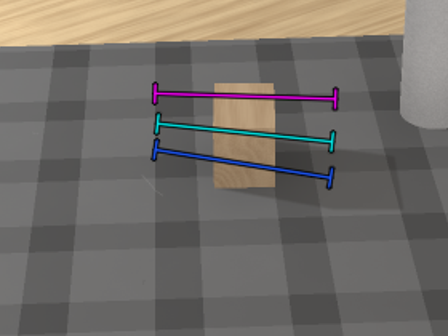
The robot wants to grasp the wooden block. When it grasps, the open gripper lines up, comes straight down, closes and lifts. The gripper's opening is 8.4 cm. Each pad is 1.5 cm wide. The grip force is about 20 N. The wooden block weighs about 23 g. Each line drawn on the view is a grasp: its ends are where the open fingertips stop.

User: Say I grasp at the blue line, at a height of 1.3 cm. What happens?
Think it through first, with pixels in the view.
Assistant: Open fingertips: (155, 149) and (330, 177)
Way in: clear.
The fingers overlap it by 1.9 cm from their tips.
Width at the pads: 3.0 cm
Once gripped, the pads press on it about 10° from head-on.
Weight: about 23 g
Center of mass: (244, 134), 1.9 cm horizontally from the middle of where it's gripped
The pads can hold that.
Answer: It's held firmly, and lifts cleanly.
